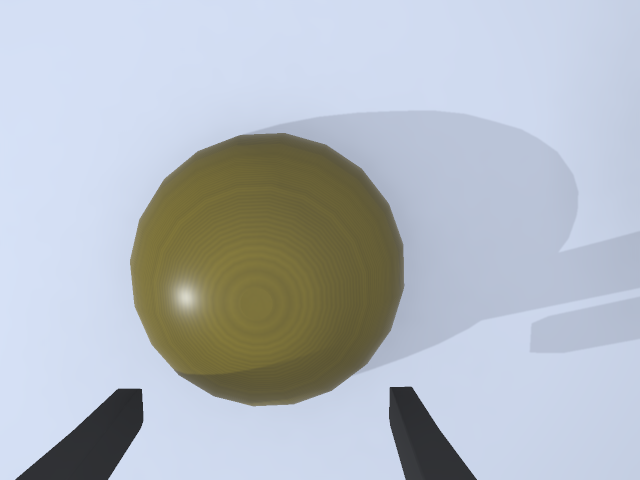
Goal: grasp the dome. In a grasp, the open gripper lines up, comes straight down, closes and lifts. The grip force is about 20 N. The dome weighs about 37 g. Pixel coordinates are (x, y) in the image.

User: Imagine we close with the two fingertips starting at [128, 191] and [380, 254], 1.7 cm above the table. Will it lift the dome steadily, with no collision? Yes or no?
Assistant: No
